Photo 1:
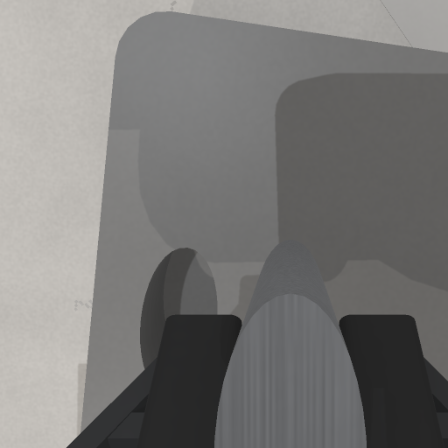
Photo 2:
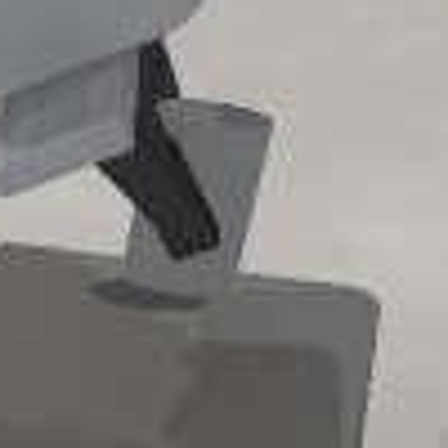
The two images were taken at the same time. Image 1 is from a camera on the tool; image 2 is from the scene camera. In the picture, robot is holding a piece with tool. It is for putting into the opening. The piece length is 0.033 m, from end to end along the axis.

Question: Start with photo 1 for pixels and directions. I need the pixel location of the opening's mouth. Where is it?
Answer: (178, 323)
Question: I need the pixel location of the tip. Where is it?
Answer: (290, 326)
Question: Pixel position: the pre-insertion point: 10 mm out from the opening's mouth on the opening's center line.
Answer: (164, 353)
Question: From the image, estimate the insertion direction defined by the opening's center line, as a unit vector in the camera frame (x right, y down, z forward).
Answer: [-0.02, -0.16, 0.99]
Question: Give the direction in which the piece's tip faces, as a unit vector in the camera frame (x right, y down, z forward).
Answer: [0.00, -0.04, 1.00]
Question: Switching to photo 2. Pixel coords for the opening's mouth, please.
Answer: (149, 295)
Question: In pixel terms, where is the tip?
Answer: (176, 281)
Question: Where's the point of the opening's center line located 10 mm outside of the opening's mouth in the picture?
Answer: (152, 248)
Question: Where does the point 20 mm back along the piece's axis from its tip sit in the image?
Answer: (199, 182)
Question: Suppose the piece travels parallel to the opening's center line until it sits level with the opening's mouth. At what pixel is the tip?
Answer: (171, 342)
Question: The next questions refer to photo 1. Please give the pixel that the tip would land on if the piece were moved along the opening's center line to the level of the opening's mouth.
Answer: (288, 292)
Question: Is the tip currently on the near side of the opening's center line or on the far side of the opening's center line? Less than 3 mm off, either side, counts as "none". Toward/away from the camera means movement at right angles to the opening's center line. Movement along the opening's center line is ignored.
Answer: near side
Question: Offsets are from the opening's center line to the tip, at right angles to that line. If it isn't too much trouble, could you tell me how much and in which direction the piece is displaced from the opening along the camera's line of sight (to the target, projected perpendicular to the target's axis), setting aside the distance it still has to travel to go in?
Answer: 7.8 mm toward the camera
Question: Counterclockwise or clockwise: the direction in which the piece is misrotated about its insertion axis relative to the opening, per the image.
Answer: counterclockwise
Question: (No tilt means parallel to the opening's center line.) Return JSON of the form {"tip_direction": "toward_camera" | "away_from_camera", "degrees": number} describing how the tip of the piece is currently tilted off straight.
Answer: {"tip_direction": "away_from_camera", "degrees": 6}
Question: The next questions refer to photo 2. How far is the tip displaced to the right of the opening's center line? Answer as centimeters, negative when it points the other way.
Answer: +0.46
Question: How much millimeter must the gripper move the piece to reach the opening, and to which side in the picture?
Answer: 4.6 mm to the left
